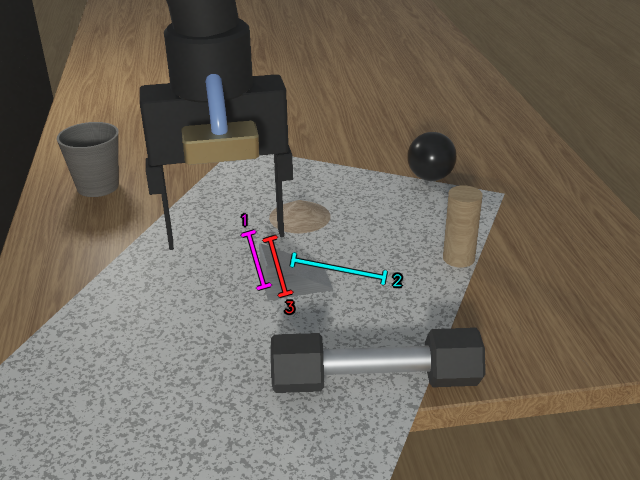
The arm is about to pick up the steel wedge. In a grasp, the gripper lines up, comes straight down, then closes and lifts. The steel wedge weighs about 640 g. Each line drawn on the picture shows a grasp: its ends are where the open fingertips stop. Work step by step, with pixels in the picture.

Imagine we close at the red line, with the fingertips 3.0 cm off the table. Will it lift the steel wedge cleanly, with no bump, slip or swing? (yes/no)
Open fingertips: (270, 238) and (285, 293)
Way in: clear.
The fingers overlap it by 1.4 cm from their tips.
Width at the pads: 4.4 cm
Once gripped, the pads press on it head-on.
Weight: about 640 g
Center of mass: (286, 273), 1.0 cm horizontally from the middle of where it's gripped
The pads can hold that.
Answer: yes
